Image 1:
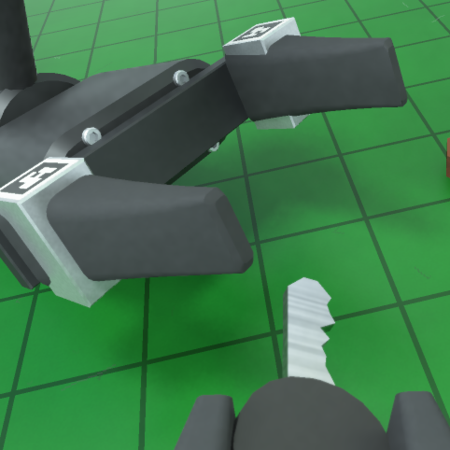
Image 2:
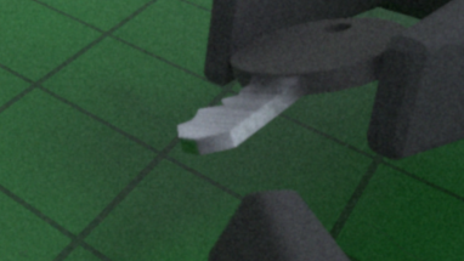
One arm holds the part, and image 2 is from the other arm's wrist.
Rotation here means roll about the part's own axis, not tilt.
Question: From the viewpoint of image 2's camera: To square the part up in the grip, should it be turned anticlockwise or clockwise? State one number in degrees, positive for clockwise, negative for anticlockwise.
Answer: 23

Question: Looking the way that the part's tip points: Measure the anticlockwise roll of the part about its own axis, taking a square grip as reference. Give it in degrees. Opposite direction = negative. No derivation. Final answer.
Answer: -23

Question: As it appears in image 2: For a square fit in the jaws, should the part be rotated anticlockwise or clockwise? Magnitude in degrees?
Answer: 23° clockwise
